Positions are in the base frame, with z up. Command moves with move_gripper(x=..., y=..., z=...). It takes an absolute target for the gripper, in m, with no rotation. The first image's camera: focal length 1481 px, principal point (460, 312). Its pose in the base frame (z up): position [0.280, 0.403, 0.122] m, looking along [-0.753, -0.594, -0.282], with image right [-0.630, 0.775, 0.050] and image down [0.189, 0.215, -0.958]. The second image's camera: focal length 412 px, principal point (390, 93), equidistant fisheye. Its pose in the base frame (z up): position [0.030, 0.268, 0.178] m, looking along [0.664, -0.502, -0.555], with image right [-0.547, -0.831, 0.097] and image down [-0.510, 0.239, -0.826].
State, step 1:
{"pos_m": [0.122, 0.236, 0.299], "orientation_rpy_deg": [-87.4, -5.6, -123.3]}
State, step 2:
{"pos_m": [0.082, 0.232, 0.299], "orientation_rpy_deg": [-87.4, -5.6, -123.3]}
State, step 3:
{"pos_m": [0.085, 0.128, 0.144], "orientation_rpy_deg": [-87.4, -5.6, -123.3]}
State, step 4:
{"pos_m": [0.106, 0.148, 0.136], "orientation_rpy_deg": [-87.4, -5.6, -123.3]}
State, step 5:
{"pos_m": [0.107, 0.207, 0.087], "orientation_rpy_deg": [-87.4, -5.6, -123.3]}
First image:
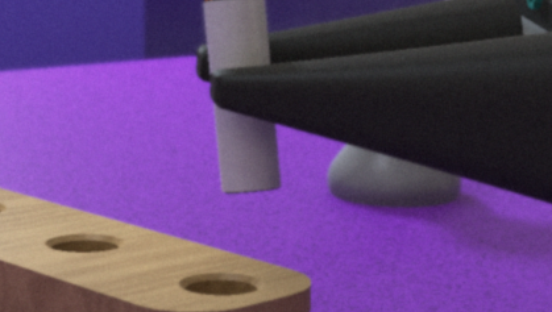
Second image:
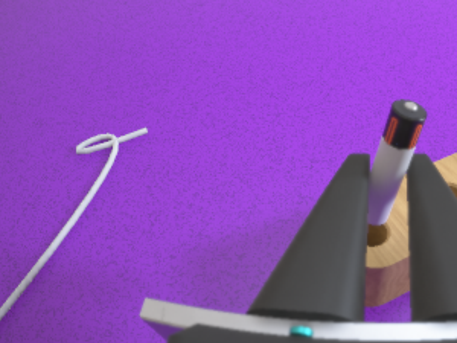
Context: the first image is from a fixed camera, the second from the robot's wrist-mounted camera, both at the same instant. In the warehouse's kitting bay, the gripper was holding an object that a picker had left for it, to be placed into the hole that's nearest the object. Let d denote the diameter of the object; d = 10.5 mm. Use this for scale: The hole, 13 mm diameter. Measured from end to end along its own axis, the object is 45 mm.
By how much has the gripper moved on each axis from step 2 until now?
[0.025, -0.025, -0.212]

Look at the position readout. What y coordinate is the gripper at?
0.207 m

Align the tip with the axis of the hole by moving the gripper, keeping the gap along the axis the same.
move_gripper(x=0.111, y=0.204, z=0.087)
